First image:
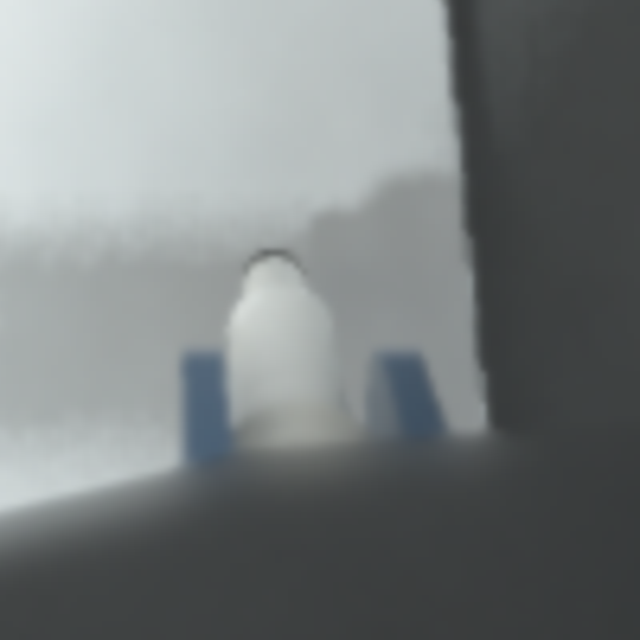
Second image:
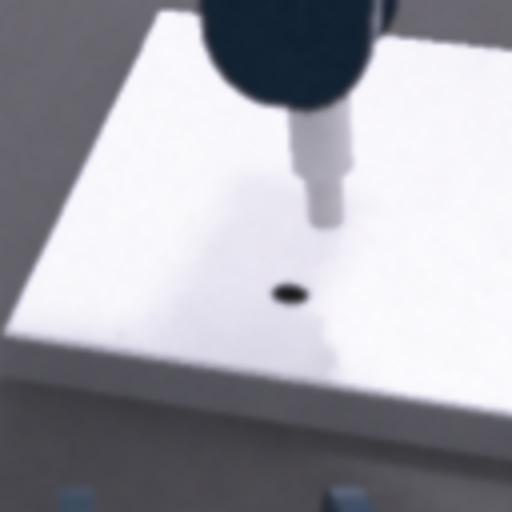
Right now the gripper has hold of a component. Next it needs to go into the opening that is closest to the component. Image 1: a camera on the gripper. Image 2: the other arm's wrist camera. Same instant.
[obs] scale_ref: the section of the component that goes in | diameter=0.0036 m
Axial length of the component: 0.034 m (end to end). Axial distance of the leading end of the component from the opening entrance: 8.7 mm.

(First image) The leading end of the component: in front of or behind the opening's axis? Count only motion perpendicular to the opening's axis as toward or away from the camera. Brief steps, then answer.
The first image: tip at (274, 283), opening at (273, 278)
The second image: tip at (326, 220), opening at (290, 294)
Let g be the gap along the axis, d the offset away from the first image's camera, and s the offset to the right in the first image
s ≈ 0.0 mm
In the first image it looks 0.3 mm out along the axis: 0.35 g + 0.94 d = 0.3
In the second image it looks 7.1 mm out along the axis: 0.82 g + 0.03 d - 0.57 s = 7.1
Solving: g = 8.8 mm, d = -2.9 mm
=> In front
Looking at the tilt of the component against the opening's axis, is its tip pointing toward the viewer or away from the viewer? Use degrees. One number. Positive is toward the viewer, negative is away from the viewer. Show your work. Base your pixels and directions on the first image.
If it were straight, the component would be seen about 20° from end-on
It's seen about 28° from end-on
Its rear end leans 28 - 20 = 8° away from the viewer, so its tip points toward the viewer
=> 8
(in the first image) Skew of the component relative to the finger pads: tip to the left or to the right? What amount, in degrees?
0°
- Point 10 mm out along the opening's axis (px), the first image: (283, 337)
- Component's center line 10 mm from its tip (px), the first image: (285, 368)
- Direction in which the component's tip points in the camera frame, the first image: [0.00, -0.27, 0.96]
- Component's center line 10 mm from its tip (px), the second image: (319, 126)
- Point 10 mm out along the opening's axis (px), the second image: (296, 205)
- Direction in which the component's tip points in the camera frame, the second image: [0.12, 0.90, 0.42]
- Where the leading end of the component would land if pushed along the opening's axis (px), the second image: (320, 297)
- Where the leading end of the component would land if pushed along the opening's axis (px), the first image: (265, 234)
